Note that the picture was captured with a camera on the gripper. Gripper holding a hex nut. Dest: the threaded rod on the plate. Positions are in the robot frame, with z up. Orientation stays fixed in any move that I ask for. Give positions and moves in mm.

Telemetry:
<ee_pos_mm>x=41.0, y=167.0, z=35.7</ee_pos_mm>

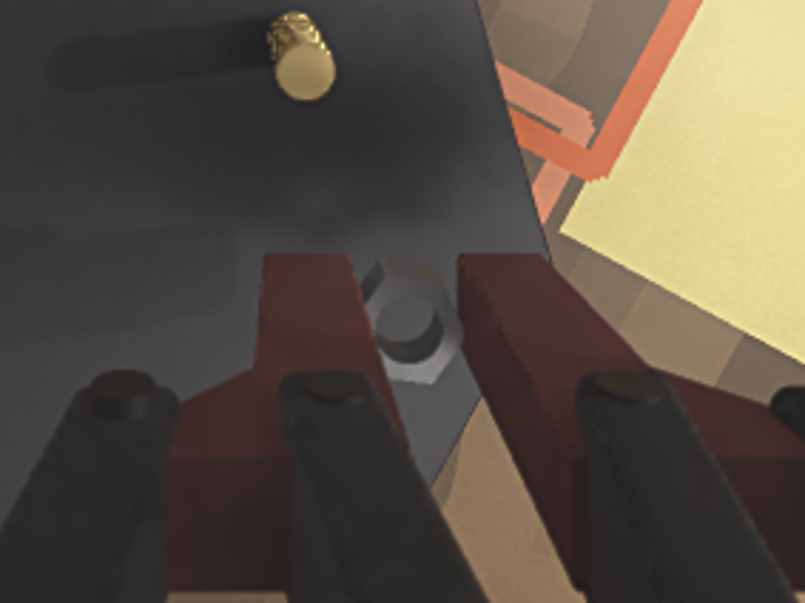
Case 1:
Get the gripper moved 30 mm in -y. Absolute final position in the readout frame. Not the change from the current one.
x=41.0, y=137.0, z=35.7
